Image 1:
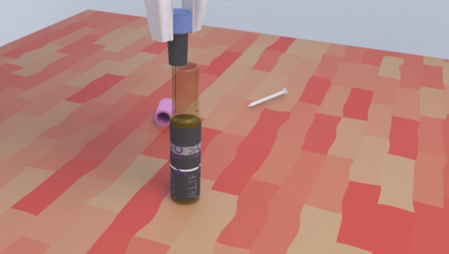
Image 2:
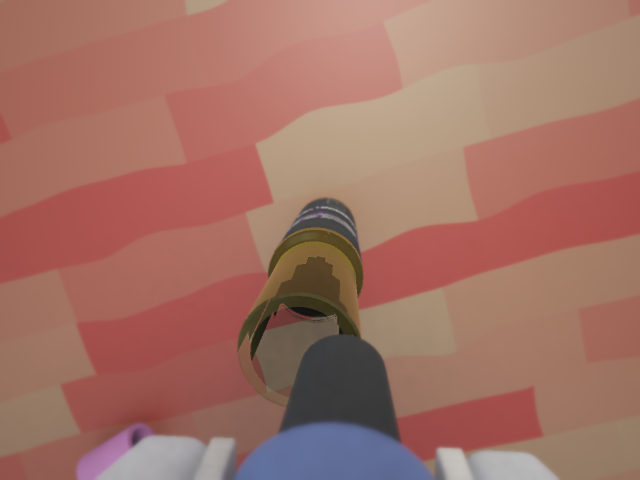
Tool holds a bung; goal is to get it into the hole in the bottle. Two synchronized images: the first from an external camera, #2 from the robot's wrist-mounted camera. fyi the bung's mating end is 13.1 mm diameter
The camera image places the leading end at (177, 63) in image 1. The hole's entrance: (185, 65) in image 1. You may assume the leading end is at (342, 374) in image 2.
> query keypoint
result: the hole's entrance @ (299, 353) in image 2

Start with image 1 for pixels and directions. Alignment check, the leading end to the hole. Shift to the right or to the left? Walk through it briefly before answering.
Leading end at (177, 63), hole at (185, 65)
Gap along the axis ≈ 2.9 mm
Pushed straight in, it lands at (177, 67)
Its miss has a component of 7.8 px to the left
Scale that way ≈ 1.54 px/mm
Offset = 7.8 / 1.54 = 5.1 mm
Final answer: Right
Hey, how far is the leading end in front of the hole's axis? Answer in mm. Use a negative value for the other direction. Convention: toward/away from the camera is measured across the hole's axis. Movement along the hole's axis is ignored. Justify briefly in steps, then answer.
Image 1: leading end at (177, 63), hole at (185, 65)
Image 2: leading end at (342, 374), hole at (299, 353)
Let g be the gap along the axis, d the offset away from image 1's camera, and s the offset to the right in image 1
s ≈ -5.0 mm
In image 1 it looks 1.4 mm out along the axis: 0.93 g + 0.36 d = 1.4
In image 2 it looks 6.3 mm across the axis (right is positive): -0.62 d - 0.79 s = 6.3
Solving: g = 3.0 mm, d = -3.8 mm
Final answer: 3.8
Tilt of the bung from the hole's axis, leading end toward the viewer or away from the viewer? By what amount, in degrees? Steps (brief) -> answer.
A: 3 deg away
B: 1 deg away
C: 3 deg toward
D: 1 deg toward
If it were straight, the bung would be seen about 69° from end-on
It's seen about 72° from end-on
Its rear end leans 72 - 69 = 3° away from the viewer, so its leading end points toward the viewer
Final answer: C
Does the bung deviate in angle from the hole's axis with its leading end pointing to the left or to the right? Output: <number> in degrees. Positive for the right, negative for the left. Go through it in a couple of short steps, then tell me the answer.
Leading end at (177, 63)
30 mm back along its center line: (177, 17)
If it were straight, that would be at (177, 17)
The difference has a component of 0.4 px to the left
At about 1.62 px/mm, that's 0.4 / 1.62 = 0.2 mm
Its rear end leans asin(0.2 / 30) = 0° that way
Final answer: 0
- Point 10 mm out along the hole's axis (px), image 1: (185, 51)
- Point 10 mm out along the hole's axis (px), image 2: (291, 392)
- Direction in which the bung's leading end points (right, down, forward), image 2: [0.08, -0.24, 0.97]
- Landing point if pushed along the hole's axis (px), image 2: (342, 364)
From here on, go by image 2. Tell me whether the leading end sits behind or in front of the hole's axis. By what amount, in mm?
Behind, 0.8 mm
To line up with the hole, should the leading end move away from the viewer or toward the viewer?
Toward
